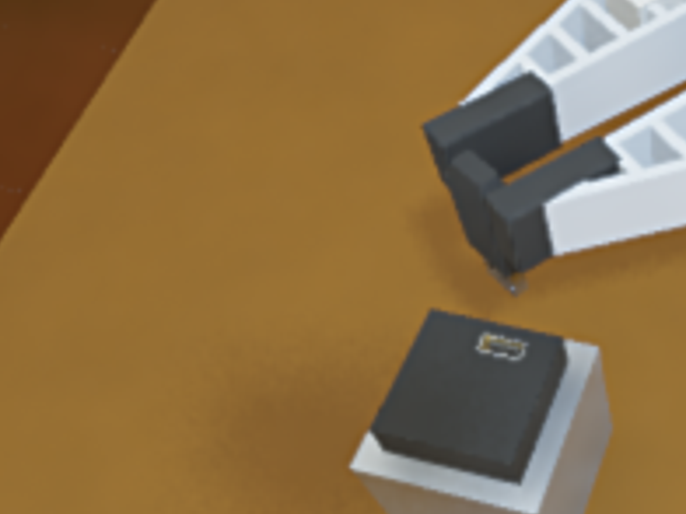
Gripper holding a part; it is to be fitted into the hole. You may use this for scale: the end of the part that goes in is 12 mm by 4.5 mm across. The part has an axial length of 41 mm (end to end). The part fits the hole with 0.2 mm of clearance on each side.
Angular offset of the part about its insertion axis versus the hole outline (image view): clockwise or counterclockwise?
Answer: clockwise
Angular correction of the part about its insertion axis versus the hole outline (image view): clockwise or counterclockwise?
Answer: counterclockwise
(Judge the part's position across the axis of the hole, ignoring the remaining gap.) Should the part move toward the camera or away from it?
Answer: toward
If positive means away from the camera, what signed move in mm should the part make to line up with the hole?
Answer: -3.1 mm
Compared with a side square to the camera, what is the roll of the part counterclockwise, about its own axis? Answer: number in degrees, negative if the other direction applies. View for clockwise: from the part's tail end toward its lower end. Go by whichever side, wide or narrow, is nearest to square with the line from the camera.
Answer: 26
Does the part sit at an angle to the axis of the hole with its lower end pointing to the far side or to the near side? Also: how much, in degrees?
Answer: 0 deg
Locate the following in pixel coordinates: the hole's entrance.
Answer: [502, 346]
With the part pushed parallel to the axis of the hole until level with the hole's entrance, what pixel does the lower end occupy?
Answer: [523, 331]
